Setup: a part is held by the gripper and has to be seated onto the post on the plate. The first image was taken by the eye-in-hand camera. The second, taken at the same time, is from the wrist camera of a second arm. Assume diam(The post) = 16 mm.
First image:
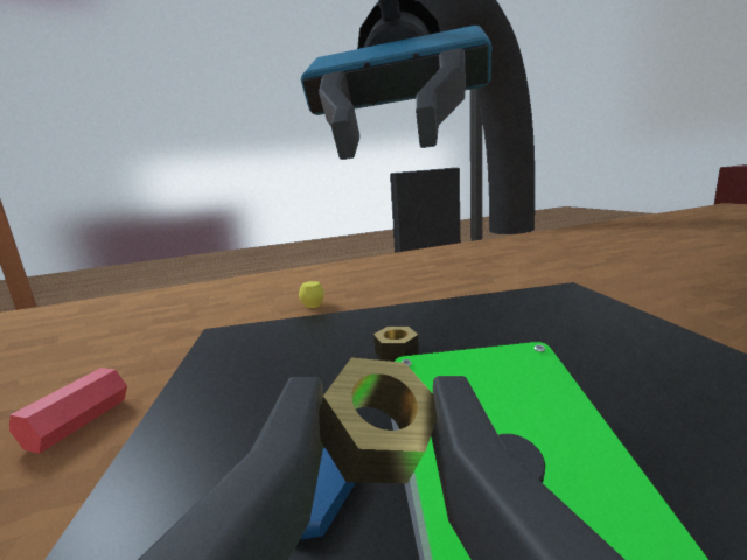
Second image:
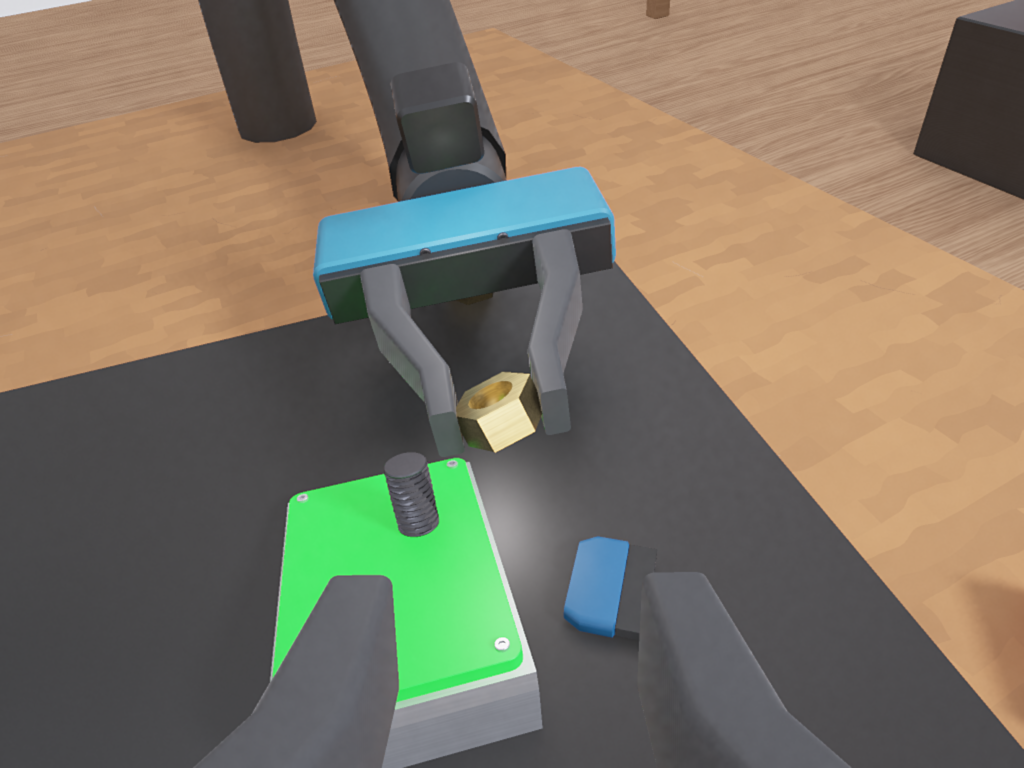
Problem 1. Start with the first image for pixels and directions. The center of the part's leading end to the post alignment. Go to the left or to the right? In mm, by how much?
36.8 mm right
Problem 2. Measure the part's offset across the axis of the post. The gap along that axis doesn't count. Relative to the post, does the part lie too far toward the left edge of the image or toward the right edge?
It lies too far toward the left edge.
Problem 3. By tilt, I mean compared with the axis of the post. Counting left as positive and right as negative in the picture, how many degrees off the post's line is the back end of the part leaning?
-17°
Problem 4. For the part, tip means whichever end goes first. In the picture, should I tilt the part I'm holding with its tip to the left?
No
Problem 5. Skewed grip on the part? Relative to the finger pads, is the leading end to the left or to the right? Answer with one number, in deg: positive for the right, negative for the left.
-15
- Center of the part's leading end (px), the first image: (371, 433)
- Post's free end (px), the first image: (514, 457)
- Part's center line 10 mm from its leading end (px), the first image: (381, 409)
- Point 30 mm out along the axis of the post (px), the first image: (532, 373)
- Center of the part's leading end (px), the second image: (507, 427)
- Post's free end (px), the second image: (404, 463)
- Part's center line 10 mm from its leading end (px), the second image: (495, 403)
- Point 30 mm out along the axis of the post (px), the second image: (387, 387)
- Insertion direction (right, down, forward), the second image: [0.13, 0.88, 0.46]
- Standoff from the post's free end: 8.8 mm
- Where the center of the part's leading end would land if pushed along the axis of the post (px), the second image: (510, 448)
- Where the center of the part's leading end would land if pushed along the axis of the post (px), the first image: (373, 454)
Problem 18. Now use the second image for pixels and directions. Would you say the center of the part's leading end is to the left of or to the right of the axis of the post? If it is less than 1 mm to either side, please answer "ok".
Right
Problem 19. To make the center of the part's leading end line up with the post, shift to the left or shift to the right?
Left
